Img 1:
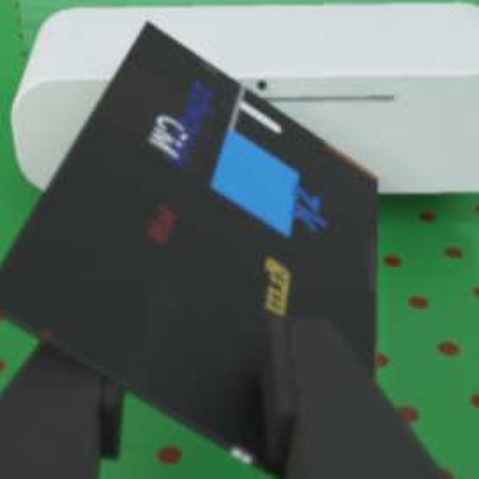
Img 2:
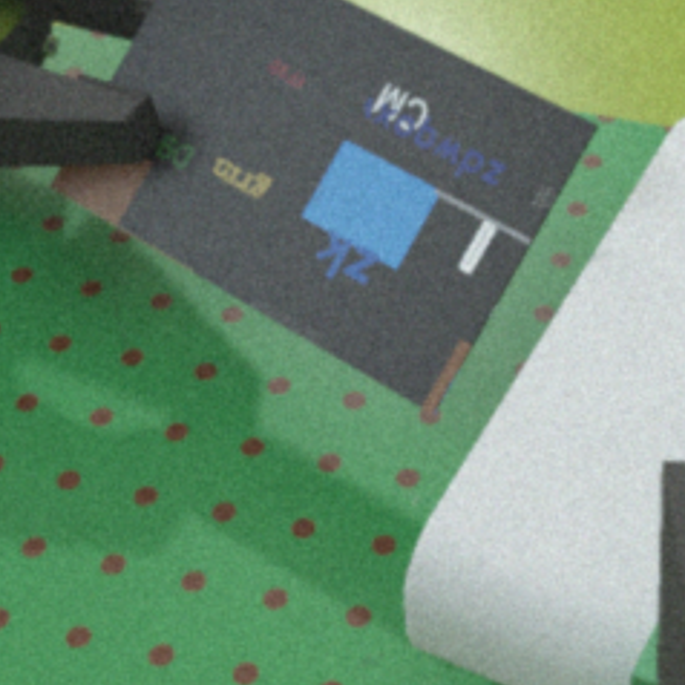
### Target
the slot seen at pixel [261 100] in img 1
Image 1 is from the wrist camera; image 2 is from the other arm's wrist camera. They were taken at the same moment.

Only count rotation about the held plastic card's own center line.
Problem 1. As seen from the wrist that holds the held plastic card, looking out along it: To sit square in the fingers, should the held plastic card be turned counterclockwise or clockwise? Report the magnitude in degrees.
Counterclockwise, 30°

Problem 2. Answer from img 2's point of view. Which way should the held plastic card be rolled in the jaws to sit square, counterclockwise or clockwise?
Clockwise

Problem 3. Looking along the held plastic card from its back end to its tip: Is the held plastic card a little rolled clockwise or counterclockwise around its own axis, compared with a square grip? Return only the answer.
Clockwise

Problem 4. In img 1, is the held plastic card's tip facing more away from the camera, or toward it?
Away
